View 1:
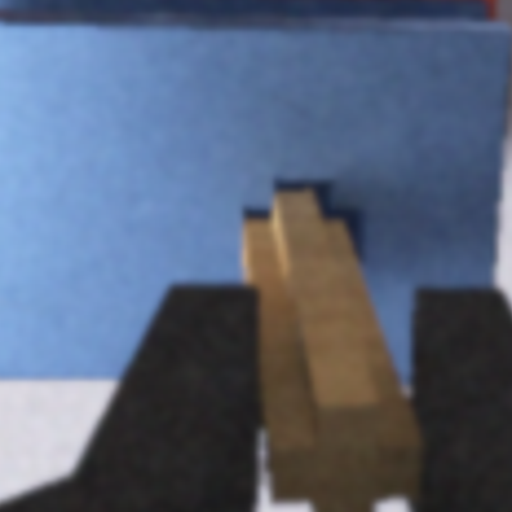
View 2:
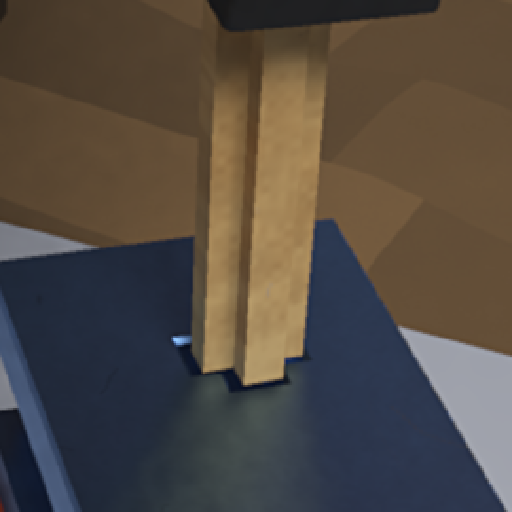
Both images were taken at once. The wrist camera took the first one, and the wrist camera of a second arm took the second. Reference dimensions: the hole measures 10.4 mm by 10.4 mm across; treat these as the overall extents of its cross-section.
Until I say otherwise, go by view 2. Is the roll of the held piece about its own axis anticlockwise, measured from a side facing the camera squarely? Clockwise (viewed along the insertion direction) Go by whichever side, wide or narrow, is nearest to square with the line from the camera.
Yes
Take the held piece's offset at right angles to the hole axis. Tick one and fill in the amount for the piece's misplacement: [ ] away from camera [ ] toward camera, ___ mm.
Toward camera, 1.0 mm
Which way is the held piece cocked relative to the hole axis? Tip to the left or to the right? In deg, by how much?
3° right
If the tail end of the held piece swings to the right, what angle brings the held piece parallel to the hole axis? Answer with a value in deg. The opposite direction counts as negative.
3
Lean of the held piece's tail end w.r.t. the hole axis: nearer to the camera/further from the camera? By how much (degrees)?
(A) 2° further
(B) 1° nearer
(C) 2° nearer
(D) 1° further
A
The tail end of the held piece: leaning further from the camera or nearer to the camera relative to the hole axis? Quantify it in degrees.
2° further
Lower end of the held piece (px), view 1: [292, 239]
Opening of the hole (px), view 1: [304, 237]
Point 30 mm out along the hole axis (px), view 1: [309, 358]
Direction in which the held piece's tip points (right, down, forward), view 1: [-0.08, -0.29, 0.95]
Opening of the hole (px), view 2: [241, 349]
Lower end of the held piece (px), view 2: [246, 352]
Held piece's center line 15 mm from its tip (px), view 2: [255, 200]
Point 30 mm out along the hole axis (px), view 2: [279, 33]
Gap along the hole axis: 0.5 mm
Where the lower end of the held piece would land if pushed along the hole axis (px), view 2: [246, 356]
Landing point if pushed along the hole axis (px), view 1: [292, 237]
